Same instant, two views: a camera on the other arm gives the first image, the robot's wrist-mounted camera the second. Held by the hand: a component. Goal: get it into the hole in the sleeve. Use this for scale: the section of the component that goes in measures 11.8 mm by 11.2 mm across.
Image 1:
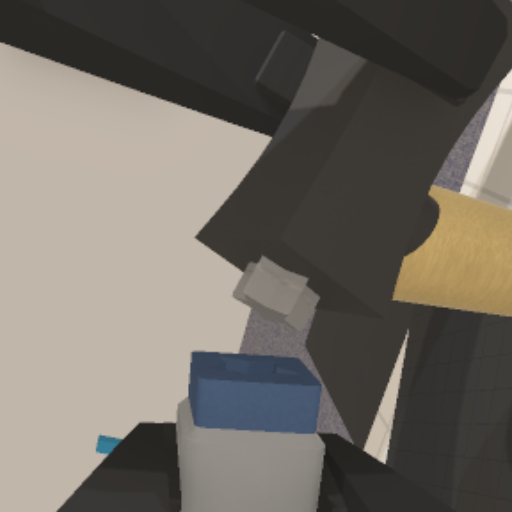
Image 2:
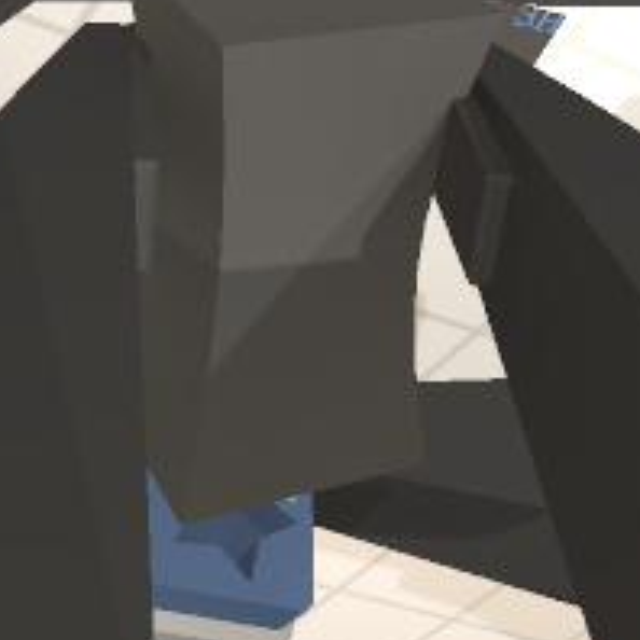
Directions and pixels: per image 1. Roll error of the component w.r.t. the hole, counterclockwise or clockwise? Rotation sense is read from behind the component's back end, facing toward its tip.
Counterclockwise

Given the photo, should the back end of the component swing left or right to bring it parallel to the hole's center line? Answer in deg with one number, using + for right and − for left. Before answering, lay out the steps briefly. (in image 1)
Tip at (265,311)
30 mm back along its center line: (362,135)
If it were straight, that would be at (288,93)
The difference has a component of 82.1 px right
At about 7.14 px/mm, that's 82.1 / 7.14 = 11.5 mm
Its back end leans asin(11.5 / 30) = 23° that way, so its tip points left
Final answer: -23

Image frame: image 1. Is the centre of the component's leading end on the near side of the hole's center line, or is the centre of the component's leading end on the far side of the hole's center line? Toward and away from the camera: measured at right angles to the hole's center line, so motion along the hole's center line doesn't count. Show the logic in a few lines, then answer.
Image 1: tip at (265,311), hole at (252,367)
Image 2: tip at (250,467), hole at (231,510)
Let g be the gap along the axis, d the offset away from image 1's camera, and s the offset to the right in image 1
s ≈ 1.0 mm
In image 1 it looks 8.3 mm out along the axis: 0.97 g + 0.22 d = 8.3
In image 2 it looks -1.6 mm across the axis (down is positive): -0.84 d - 0.54 s = -1.6
Solving: g = 8.3 mm, d = 1.3 mm
Final answer: Far side

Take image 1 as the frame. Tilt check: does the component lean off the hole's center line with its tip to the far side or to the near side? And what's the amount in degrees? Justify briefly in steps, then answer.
If it were straight, the component would be seen about 81° from end-on
It's seen about 101° from end-on
Its back end leans 101 - 81 = 20° to the far side, so its tip points to the near side
Final answer: Near side, 20°
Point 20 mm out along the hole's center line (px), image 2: (309,435)
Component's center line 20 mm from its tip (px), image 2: (270,296)
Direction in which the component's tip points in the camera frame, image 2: [-0.06, 0.91, 0.41]
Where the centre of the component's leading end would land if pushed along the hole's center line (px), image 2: (221,496)
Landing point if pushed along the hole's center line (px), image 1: (259,366)

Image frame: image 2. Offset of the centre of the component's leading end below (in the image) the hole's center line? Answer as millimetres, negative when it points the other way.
-1.3

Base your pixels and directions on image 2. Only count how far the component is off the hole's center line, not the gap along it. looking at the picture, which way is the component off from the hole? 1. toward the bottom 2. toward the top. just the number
2
